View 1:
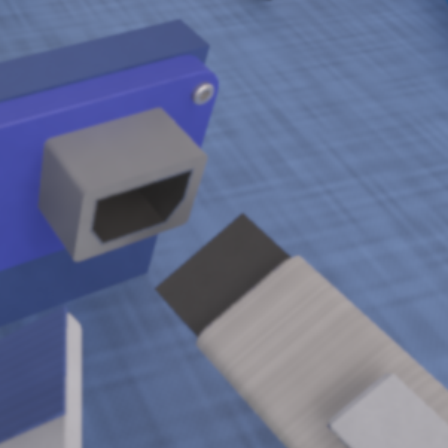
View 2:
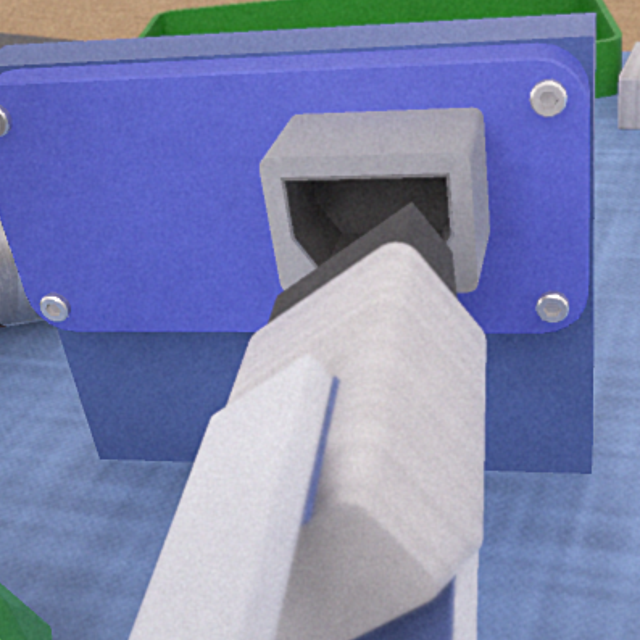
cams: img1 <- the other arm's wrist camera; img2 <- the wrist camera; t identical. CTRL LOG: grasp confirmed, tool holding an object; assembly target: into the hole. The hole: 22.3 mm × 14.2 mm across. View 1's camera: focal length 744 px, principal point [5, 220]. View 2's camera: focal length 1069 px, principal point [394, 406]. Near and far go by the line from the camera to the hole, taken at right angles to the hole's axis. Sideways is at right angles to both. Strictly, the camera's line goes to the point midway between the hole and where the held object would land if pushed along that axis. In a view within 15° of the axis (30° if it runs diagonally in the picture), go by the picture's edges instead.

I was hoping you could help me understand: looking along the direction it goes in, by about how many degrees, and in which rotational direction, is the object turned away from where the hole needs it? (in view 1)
32° counterclockwise
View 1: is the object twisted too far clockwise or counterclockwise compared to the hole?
counterclockwise
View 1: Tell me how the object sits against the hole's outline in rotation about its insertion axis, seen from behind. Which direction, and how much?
Counterclockwise, 32 degrees
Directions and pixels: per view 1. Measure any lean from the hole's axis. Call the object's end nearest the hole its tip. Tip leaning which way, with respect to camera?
Toward the camera.
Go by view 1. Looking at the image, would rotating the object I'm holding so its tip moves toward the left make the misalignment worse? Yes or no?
Yes
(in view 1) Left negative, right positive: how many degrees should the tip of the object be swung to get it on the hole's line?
4°
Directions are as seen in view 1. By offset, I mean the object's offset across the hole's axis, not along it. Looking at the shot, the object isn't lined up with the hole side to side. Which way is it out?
Right
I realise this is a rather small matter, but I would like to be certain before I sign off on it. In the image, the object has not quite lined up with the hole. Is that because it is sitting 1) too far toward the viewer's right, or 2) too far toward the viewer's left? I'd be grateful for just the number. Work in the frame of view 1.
1
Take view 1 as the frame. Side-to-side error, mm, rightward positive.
3 mm
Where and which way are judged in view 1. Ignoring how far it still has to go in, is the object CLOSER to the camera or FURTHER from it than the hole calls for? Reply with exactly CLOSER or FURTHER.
FURTHER
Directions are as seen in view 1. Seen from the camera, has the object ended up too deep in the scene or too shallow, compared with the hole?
Too deep
